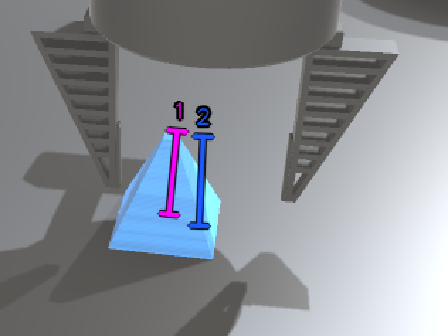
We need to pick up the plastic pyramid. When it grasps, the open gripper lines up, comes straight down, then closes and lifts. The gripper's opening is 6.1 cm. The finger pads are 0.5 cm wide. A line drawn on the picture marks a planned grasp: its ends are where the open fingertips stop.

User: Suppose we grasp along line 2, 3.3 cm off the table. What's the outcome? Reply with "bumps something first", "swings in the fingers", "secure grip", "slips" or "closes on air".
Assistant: closes on air
